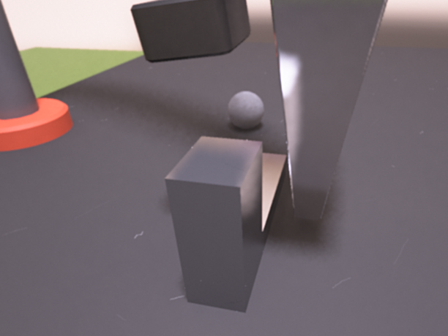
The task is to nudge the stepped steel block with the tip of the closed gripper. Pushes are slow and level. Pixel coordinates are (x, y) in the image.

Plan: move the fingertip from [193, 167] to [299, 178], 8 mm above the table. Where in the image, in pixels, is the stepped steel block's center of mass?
[237, 211]

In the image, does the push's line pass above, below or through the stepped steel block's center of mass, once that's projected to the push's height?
Above it

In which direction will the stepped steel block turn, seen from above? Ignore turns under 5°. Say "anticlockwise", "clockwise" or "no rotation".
clockwise
